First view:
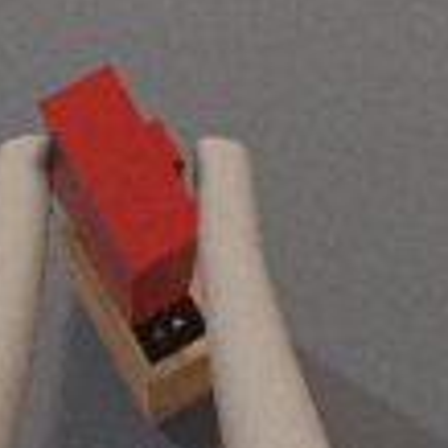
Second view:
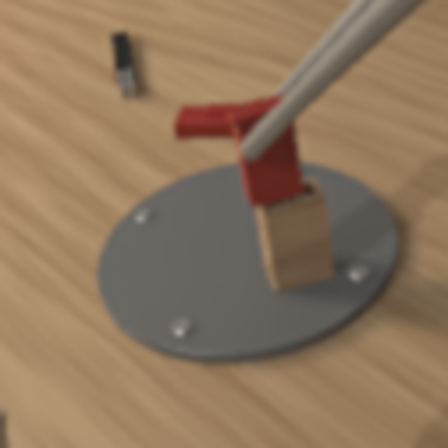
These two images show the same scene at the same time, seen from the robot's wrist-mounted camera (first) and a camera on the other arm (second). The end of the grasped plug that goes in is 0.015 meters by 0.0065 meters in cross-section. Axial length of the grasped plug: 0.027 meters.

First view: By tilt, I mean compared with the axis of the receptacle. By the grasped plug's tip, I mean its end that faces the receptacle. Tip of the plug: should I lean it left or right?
Right.
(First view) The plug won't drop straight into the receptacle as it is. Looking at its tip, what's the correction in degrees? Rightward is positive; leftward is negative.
+2°
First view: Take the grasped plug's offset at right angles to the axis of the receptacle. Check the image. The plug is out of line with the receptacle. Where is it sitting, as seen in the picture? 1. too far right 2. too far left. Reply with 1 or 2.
2
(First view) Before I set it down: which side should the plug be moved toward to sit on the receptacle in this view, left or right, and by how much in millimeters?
Right, 2.0 millimeters
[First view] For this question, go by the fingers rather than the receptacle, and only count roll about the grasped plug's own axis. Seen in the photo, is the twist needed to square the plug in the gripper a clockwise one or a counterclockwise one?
It's a clockwise twist.
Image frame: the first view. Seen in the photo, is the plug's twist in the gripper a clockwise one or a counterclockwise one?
It's a counterclockwise twist.
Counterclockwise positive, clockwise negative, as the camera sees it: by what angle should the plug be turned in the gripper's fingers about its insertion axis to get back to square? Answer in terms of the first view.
-30°
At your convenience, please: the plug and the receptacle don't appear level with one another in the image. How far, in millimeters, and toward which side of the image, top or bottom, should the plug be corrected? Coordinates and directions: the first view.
Toward the bottom, 3.3 mm
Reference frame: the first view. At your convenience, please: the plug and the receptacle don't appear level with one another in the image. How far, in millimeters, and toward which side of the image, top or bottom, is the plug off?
Toward the top, 3.3 mm
